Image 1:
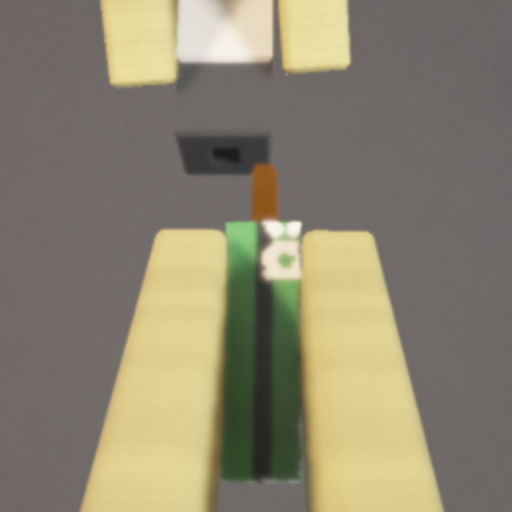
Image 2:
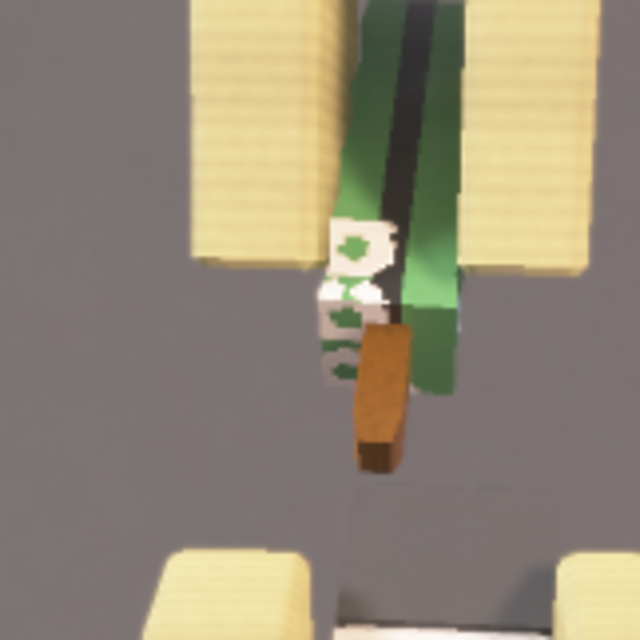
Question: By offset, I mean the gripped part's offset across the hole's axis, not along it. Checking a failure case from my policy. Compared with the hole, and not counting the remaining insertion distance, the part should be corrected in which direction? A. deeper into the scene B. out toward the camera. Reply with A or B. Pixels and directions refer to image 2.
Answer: A

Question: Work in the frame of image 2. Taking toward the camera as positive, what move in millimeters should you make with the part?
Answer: -3.1 mm

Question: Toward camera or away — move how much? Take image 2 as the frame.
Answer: 3.1 mm away from the camera.

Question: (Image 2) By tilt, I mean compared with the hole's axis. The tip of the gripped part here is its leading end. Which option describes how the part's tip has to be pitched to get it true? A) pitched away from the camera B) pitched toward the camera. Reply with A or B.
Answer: B

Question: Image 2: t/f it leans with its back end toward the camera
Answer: true

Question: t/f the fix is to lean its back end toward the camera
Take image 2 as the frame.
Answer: false

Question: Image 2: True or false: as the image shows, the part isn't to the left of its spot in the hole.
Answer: False
